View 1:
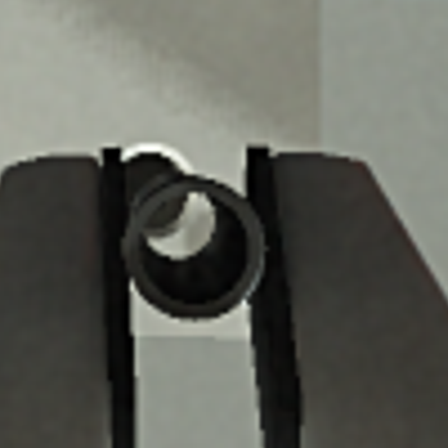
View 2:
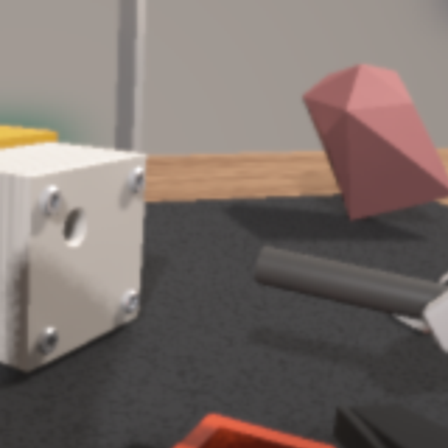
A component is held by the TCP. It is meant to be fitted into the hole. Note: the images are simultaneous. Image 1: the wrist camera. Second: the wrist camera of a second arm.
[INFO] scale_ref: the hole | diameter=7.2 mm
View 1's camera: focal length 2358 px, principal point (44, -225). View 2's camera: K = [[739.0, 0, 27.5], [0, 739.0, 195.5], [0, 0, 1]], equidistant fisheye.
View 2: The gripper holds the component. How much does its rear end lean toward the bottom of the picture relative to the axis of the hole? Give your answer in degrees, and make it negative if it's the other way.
1
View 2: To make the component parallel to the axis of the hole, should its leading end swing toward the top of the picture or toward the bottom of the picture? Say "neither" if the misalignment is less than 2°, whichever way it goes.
neither
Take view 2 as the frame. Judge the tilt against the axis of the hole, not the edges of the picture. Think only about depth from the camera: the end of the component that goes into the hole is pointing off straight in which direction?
Toward the camera
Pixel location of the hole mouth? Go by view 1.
(149, 191)
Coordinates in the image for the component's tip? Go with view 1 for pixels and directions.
(177, 219)
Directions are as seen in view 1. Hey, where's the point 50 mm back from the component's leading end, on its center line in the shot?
(191, 243)
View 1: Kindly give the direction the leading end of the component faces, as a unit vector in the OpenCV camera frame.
[0.04, 0.16, 0.99]
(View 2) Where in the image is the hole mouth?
(75, 227)
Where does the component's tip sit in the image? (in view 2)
(261, 265)
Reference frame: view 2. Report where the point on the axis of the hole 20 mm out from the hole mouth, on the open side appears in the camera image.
(157, 243)
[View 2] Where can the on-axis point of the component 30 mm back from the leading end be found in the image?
(419, 299)
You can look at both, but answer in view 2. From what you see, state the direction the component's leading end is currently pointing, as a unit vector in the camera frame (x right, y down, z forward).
[-0.80, -0.17, 0.58]
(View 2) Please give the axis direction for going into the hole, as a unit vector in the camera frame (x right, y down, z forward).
[-0.77, -0.14, 0.62]
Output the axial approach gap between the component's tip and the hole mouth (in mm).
42.6 mm
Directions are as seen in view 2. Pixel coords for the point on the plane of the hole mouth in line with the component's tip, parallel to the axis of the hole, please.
(75, 227)
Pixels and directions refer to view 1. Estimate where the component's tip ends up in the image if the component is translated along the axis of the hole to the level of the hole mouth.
(150, 190)
